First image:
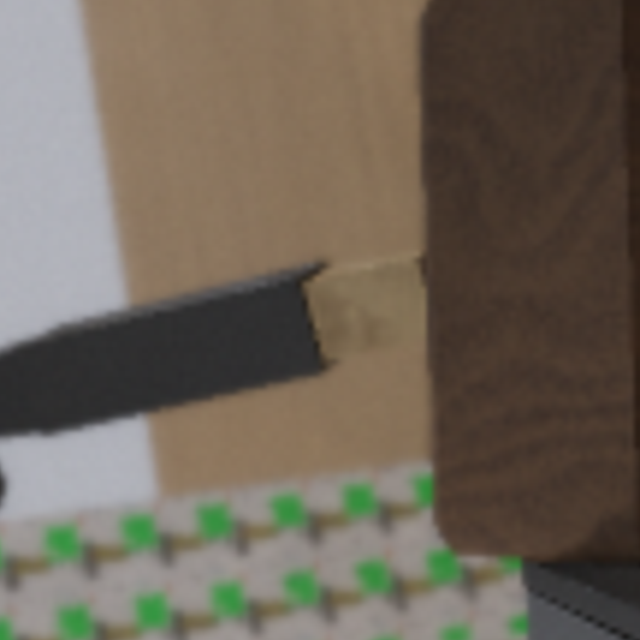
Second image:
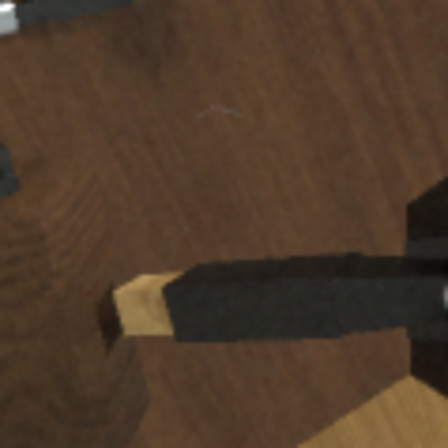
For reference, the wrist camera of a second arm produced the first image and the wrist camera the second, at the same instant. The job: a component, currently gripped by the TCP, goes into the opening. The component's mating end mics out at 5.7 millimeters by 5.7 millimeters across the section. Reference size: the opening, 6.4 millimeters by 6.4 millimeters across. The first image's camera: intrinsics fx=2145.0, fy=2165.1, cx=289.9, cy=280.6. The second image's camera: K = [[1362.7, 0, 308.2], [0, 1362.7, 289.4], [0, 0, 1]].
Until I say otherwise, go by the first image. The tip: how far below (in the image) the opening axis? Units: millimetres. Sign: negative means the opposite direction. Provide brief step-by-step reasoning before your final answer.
Tip at (436, 289), opening at (471, 261)
Gap along the axis ≈ 3.1 mm
Pushed straight in, it lands at (474, 288)
Its miss has a component of 26.3 px toward the bottom of the picture
Scale that way ≈ 14.55 px/mm
Offset = 26.3 / 14.55 = 1.8 mm
Answer: 1.8
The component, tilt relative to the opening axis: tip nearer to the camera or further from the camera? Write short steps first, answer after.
Tip at (436, 289)
30 mm back along its center line: (58, 378)
If it were straight, that would be at (109, 297)
The difference has a component of 71.2 px nearer to the camera
At about 8.62 px/mm, that's 71.2 / 8.62 = 8.3 mm
Its tail end leans asin(8.3 / 30) = 16° that way, so its tip points further from the camera
Answer: further
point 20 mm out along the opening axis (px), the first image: (240, 270)
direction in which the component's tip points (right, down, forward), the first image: [0.92, -0.22, -0.32]
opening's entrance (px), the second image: (110, 319)
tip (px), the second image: (132, 305)
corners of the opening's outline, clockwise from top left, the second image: (112, 283), (123, 327), (107, 356), (96, 311)
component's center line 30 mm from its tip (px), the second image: (346, 294)
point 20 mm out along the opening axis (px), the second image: (270, 316)
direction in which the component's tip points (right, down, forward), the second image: [-0.84, 0.04, 0.54]
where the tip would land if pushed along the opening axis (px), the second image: (107, 305)
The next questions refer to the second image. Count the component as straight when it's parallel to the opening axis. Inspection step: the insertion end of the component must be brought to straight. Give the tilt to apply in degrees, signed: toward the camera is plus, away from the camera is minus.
20°
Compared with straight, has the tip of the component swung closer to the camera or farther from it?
farther
